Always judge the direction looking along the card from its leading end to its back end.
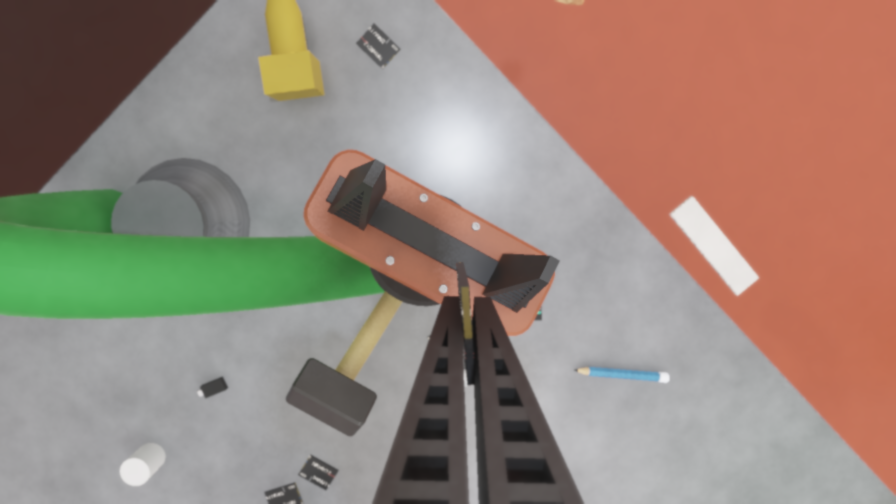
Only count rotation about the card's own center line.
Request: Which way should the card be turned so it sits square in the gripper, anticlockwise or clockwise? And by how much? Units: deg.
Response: 6.2 deg anticlockwise

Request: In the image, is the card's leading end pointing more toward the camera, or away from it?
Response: Away

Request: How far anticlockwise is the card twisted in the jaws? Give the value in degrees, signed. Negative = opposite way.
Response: -6.2
